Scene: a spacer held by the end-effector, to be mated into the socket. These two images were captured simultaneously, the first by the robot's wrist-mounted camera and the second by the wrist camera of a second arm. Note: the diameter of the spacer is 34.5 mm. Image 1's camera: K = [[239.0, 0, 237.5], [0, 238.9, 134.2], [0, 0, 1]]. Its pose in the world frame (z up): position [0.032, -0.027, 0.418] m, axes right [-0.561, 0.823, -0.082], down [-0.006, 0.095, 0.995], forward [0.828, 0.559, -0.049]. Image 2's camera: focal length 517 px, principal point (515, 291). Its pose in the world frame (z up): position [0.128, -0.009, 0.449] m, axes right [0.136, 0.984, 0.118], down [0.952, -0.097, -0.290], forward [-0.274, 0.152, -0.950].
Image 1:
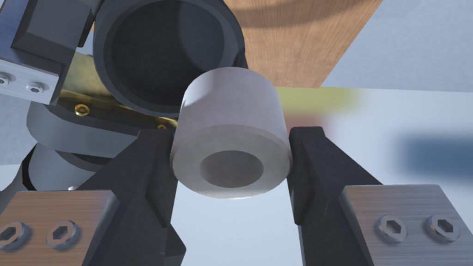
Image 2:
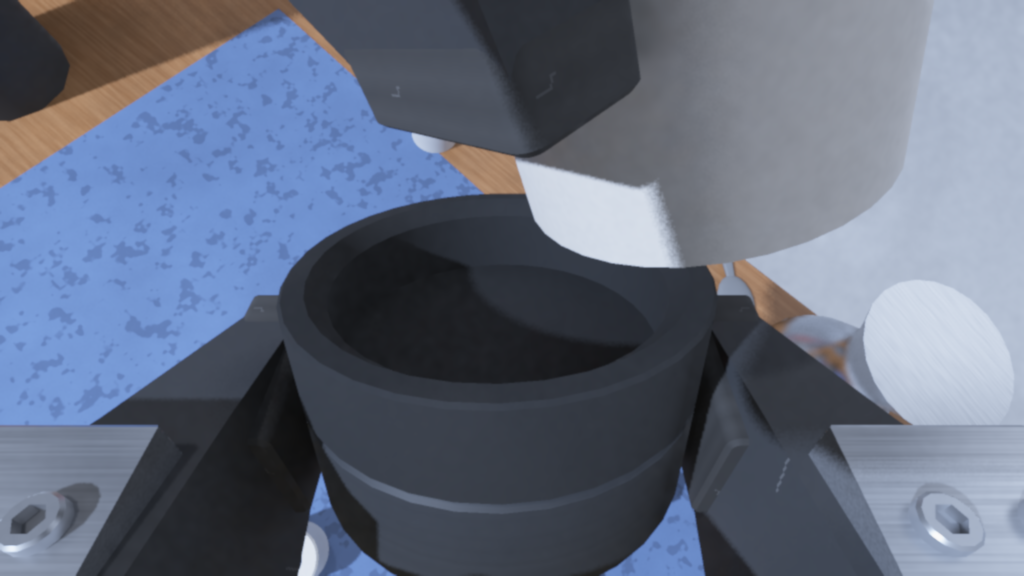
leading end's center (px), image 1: (231, 110)
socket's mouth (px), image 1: (177, 65)
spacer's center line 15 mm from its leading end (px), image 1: (231, 141)
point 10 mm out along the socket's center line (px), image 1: (183, 83)
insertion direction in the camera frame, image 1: [-0.33, -0.73, 0.60]
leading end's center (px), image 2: (694, 158)
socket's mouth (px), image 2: (498, 262)
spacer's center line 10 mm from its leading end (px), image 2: (685, 58)
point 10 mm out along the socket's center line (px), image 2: (496, 177)
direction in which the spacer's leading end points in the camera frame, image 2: [0.29, 0.74, 0.60]
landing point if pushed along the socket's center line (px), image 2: (676, 266)
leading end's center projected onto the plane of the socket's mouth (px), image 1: (222, 89)
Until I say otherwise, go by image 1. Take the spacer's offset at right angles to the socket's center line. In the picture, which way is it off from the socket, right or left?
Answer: right
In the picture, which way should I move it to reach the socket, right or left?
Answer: left
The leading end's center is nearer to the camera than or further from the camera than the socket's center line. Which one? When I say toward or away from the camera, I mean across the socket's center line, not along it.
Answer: further
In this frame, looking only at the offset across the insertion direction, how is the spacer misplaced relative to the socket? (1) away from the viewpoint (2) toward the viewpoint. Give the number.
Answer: 1
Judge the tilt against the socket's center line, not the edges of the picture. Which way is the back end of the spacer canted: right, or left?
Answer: It's canted left.
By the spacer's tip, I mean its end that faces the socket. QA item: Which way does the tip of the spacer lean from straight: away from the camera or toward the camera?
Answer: The tip leans 8° away from the camera.
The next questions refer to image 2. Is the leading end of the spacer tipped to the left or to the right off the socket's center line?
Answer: right
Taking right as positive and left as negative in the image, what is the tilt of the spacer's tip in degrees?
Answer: 15°
